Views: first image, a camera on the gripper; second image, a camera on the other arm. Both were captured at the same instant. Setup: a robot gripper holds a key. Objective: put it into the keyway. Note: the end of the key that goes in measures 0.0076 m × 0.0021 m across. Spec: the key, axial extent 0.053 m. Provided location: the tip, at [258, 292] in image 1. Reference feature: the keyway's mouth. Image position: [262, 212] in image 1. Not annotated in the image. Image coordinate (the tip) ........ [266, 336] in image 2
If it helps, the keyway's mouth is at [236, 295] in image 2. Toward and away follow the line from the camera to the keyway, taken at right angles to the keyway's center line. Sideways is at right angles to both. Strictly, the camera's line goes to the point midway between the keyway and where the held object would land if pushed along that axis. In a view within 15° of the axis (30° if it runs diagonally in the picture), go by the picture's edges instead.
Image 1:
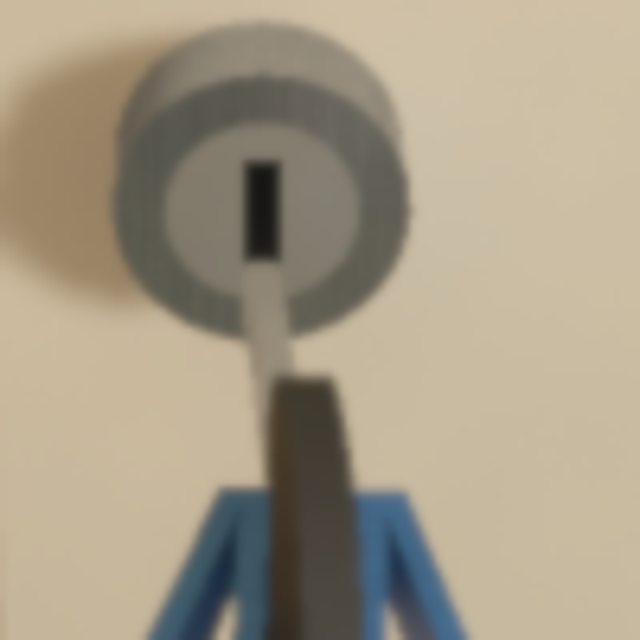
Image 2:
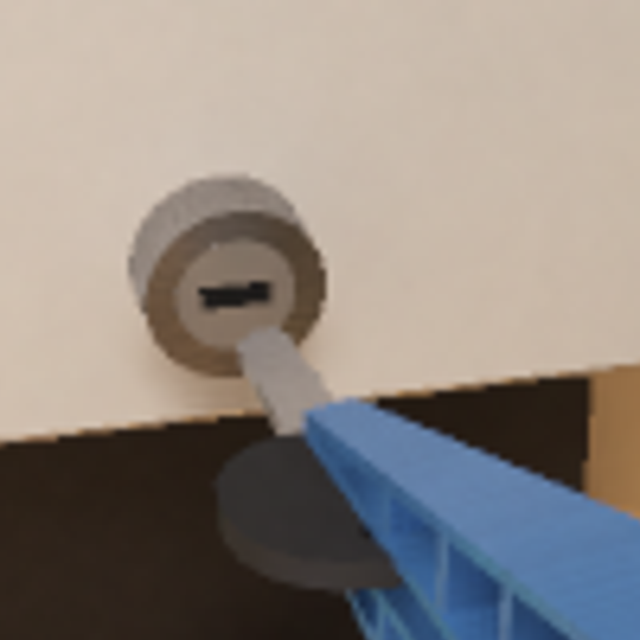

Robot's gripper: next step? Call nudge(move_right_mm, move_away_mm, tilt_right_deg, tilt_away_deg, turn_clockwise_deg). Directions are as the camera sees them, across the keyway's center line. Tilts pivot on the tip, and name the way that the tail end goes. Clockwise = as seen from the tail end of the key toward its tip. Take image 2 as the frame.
nudge(-0.9, -0.8, -1, 3, 0)

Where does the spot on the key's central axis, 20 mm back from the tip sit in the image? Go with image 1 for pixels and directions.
[282, 448]

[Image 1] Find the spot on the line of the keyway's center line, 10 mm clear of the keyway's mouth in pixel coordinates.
[265, 280]

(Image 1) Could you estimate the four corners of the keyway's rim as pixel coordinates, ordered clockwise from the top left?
[242, 158], [283, 158], [281, 265], [241, 265]

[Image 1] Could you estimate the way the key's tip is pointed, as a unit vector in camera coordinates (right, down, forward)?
[-0.09, -0.52, 0.85]

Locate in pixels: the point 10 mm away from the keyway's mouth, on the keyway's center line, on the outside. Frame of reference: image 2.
[256, 337]

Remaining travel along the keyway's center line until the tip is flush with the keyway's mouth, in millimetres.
9 mm

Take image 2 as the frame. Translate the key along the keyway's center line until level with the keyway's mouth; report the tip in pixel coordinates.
[246, 297]

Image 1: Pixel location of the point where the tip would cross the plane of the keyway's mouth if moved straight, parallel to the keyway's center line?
[256, 228]
